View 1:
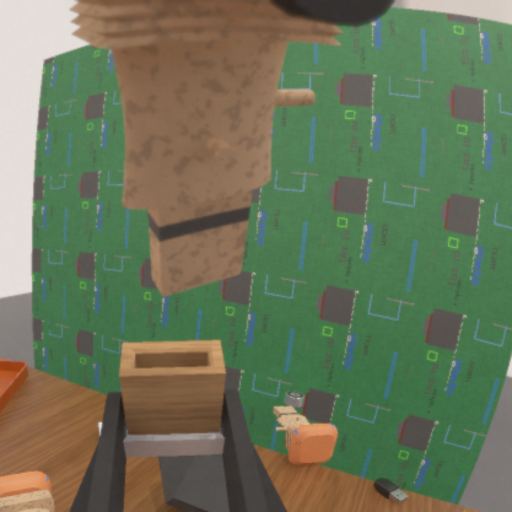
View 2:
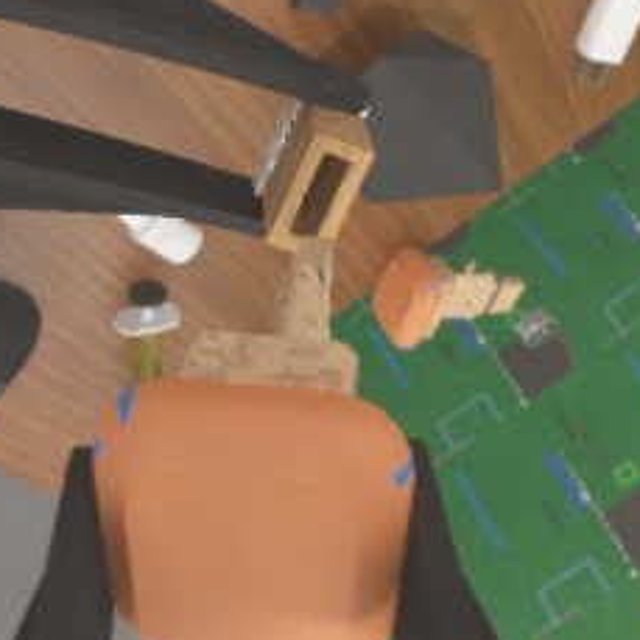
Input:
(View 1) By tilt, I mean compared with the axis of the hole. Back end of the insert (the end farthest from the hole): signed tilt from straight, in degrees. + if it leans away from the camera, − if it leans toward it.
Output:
-12°
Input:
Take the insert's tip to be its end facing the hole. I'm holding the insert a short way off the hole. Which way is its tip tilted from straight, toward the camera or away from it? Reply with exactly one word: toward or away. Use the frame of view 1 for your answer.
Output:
away
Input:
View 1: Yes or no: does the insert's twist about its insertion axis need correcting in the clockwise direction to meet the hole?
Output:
Yes
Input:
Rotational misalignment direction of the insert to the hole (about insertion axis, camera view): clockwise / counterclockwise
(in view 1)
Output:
counterclockwise
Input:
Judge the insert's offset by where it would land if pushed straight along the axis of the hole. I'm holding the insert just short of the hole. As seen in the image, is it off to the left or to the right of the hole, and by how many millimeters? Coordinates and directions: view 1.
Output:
To the right, 6.1 mm
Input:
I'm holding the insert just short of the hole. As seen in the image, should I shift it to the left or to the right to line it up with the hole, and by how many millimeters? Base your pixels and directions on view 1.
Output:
To the left, 6.1 mm
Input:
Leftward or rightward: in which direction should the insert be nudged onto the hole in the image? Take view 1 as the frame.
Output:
Leftward
